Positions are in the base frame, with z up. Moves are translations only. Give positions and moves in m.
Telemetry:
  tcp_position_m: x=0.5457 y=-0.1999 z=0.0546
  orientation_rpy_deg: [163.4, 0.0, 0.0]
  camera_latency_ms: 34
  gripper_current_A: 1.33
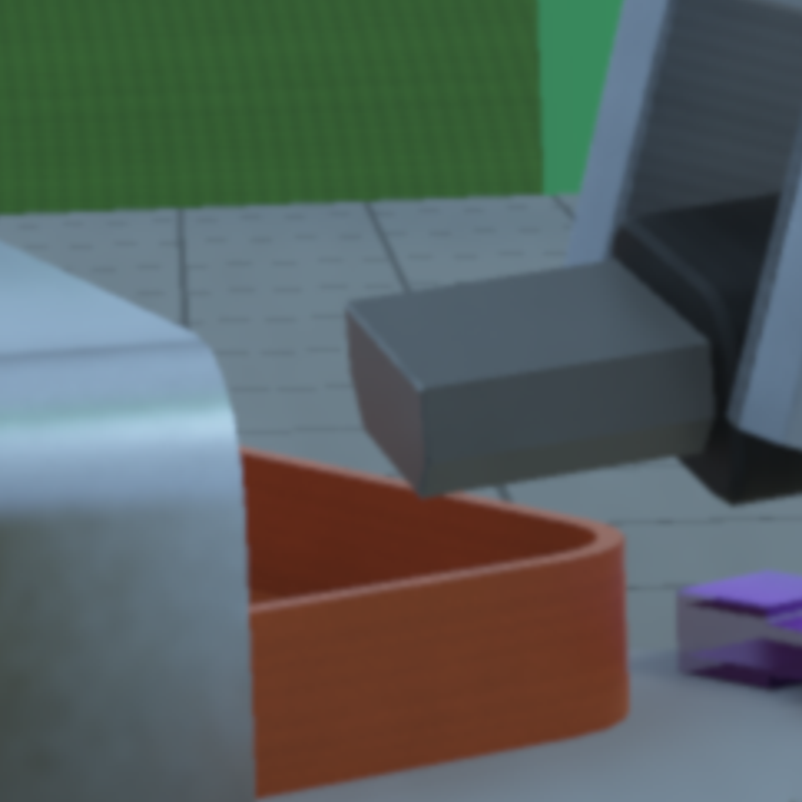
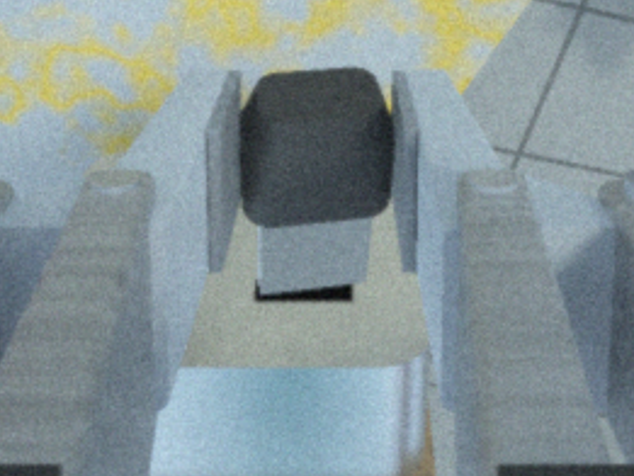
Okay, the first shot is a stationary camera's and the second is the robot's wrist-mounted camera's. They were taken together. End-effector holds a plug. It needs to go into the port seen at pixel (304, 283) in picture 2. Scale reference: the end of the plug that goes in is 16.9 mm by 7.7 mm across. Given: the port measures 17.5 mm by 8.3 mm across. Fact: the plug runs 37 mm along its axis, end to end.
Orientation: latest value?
[163.4, 0.0, 0.0]
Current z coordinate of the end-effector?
0.0546 m
